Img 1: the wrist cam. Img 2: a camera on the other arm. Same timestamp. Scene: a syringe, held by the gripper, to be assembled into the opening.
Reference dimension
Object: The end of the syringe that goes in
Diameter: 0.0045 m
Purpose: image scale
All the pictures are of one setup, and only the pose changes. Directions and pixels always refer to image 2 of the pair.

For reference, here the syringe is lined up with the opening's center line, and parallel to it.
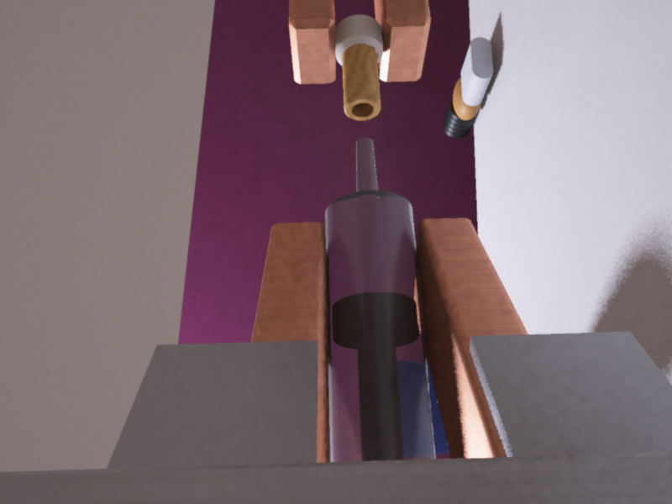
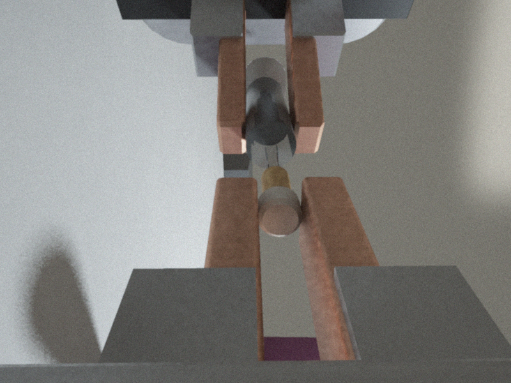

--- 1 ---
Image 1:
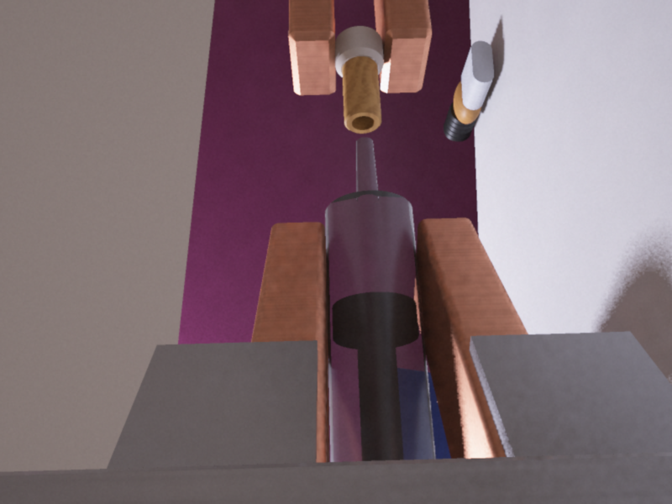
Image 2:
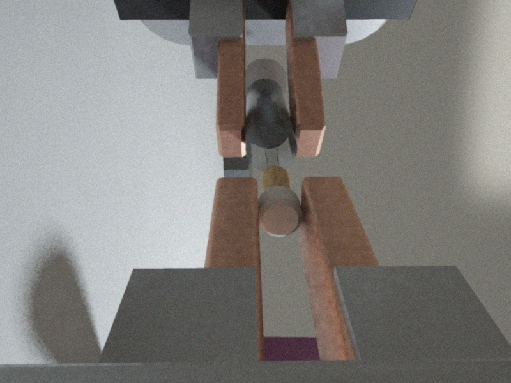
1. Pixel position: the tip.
(274, 170)
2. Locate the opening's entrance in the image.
(275, 178)

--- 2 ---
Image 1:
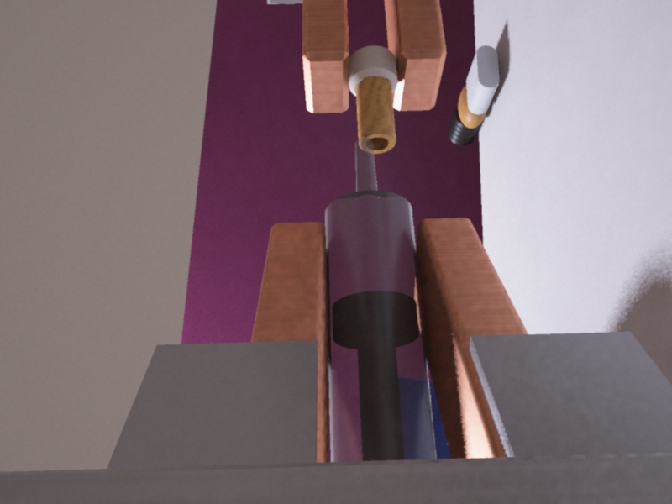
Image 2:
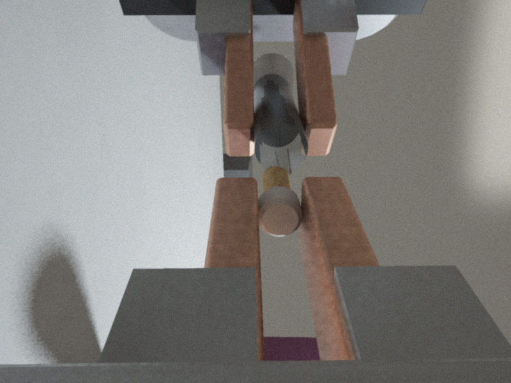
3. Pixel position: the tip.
(285, 172)
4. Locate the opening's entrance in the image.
(275, 178)

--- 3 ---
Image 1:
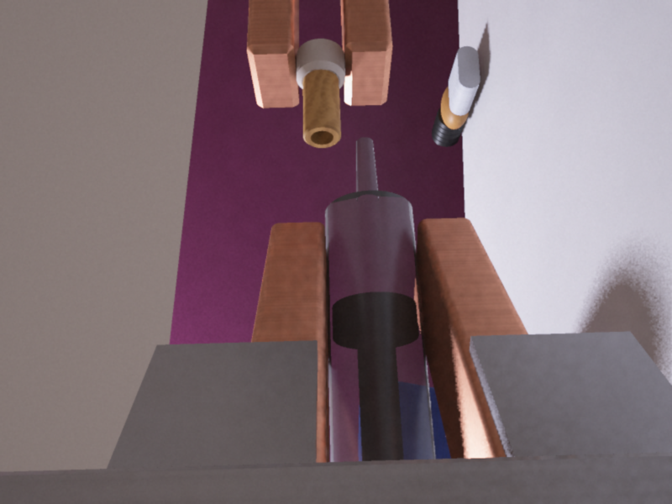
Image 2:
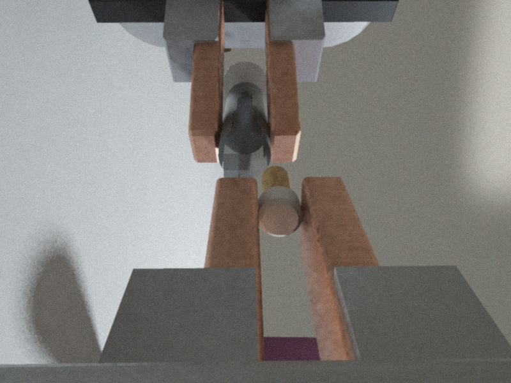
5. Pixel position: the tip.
(244, 178)
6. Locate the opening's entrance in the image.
(275, 178)

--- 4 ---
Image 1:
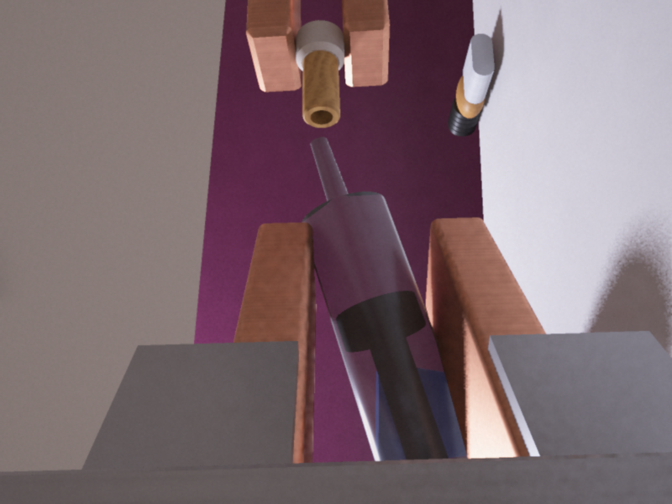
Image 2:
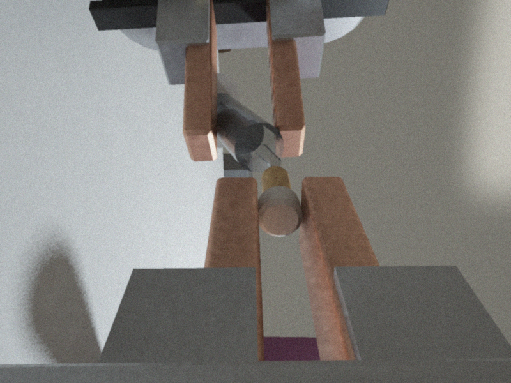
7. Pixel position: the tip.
(275, 163)
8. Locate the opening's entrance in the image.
(275, 178)

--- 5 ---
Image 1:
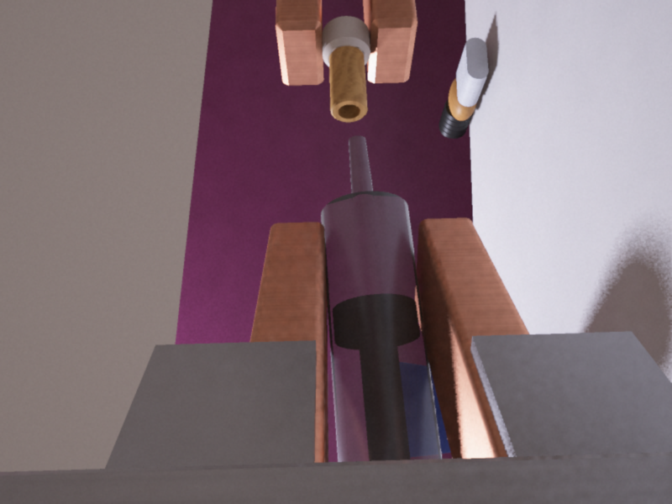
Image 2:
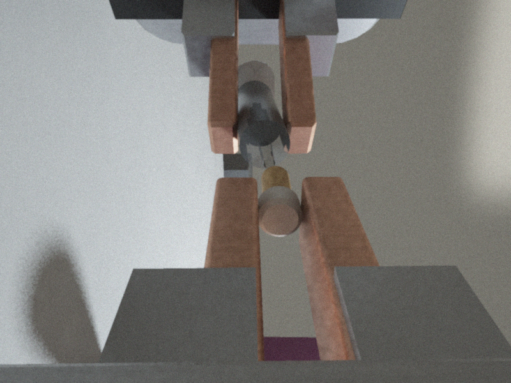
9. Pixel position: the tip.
(269, 163)
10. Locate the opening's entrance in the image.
(275, 178)
